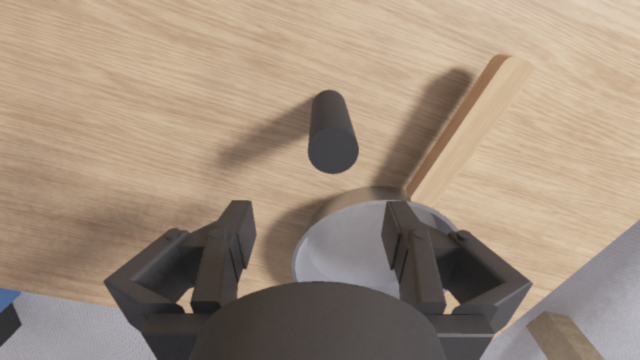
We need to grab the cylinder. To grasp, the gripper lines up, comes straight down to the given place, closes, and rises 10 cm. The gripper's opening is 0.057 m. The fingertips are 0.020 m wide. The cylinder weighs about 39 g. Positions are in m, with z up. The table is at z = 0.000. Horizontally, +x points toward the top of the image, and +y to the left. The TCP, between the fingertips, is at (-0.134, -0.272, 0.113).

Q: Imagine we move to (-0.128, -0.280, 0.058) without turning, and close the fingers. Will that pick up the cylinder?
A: Yes

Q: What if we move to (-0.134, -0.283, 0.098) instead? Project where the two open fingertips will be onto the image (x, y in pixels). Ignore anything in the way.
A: (282, 198) and (398, 199)

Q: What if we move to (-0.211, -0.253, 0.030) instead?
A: (263, 226) and (329, 226)
